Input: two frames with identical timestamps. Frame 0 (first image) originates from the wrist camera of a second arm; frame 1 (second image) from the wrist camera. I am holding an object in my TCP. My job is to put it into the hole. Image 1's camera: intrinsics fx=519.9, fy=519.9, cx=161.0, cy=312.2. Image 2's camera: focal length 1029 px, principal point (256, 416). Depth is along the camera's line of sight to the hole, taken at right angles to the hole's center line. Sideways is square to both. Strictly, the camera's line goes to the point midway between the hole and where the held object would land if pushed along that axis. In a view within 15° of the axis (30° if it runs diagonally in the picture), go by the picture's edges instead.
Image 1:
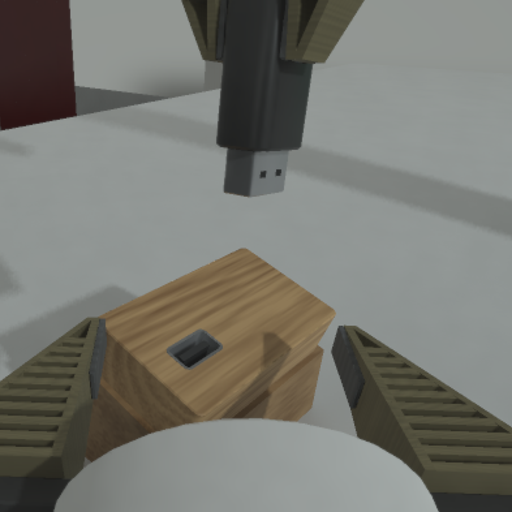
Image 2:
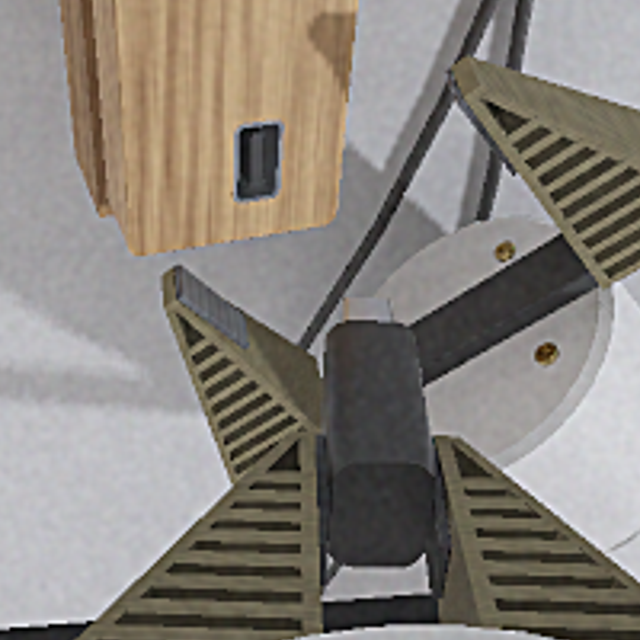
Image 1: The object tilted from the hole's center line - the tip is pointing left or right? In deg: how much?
right, 15°
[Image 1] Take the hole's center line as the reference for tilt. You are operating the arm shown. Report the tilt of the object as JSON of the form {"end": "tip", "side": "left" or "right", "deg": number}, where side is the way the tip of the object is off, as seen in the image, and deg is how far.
{"end": "tip", "side": "right", "deg": 15}
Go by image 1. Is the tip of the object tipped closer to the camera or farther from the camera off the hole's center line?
closer
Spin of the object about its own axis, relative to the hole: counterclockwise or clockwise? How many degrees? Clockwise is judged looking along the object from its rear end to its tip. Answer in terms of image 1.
0°
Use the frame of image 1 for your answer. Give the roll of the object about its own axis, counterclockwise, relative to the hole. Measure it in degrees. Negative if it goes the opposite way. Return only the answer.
0
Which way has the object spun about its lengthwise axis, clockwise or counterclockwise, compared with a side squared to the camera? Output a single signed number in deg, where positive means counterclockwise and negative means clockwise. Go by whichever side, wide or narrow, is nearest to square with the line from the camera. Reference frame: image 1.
-31
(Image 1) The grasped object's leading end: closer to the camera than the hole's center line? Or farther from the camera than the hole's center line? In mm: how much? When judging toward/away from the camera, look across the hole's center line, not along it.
closer, 0.7 mm
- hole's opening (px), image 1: (195, 348)
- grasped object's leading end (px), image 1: (253, 192)
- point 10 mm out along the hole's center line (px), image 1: (204, 324)
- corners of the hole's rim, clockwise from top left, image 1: (167, 350), (201, 330), (221, 346), (188, 368)
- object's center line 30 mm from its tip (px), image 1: (270, 46)
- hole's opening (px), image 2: (258, 162)
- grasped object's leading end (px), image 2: (363, 337)
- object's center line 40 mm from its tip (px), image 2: (378, 506)
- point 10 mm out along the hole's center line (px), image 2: (275, 189)
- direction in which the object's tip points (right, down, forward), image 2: [0.03, -0.61, 0.79]
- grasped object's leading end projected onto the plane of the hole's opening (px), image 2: (257, 166)
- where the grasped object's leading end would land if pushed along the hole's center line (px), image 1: (193, 349)
